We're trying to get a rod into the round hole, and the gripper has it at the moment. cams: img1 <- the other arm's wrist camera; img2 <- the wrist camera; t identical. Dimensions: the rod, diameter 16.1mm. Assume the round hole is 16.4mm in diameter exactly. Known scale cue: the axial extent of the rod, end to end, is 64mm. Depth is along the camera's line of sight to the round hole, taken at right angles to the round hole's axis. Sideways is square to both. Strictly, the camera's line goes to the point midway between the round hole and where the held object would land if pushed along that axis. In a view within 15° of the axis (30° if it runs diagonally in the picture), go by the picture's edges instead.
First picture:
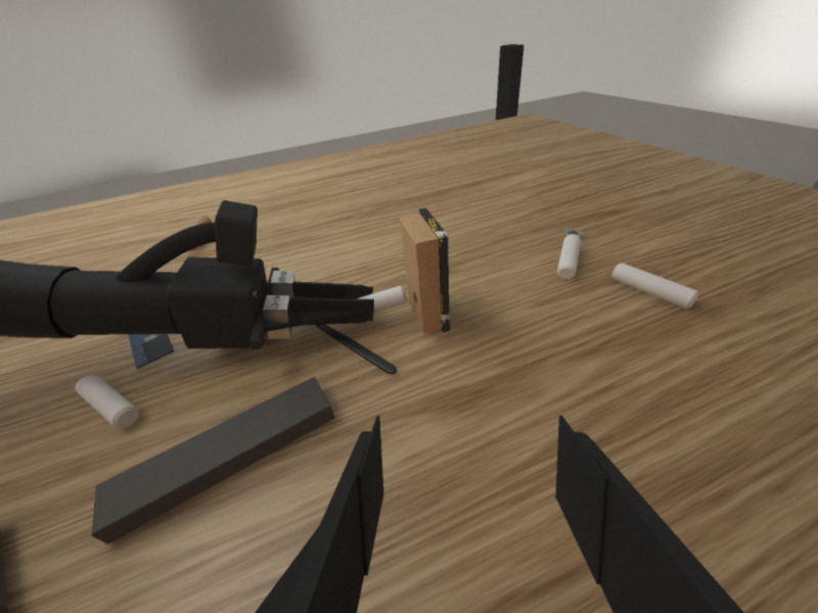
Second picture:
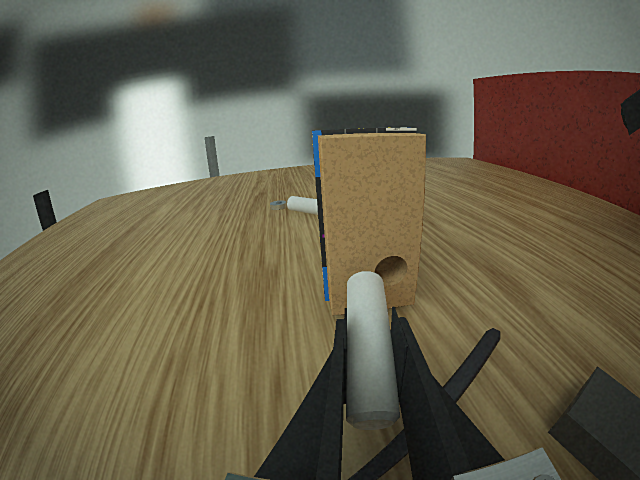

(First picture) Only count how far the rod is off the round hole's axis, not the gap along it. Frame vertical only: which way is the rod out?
Toward the top
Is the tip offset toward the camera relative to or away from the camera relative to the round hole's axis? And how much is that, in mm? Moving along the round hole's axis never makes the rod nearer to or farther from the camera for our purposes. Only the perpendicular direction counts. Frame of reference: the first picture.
Away, 11.0 mm
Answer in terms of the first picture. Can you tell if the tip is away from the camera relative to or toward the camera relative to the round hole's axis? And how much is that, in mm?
Away, 11.0 mm
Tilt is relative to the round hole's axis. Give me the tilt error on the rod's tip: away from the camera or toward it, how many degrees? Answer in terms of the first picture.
Toward the camera, 13°
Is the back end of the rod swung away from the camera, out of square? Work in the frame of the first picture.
Yes
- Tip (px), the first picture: (405, 294)
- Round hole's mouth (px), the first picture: (416, 301)
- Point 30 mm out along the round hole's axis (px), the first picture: (380, 310)
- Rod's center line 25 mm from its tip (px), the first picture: (377, 302)
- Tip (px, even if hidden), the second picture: (364, 281)
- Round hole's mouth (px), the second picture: (391, 271)
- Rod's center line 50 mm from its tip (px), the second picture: (371, 386)
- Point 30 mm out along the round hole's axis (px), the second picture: (413, 311)
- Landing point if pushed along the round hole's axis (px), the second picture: (362, 275)
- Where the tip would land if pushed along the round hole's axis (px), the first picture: (411, 292)
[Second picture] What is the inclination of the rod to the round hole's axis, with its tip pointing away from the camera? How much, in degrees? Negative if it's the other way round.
-6
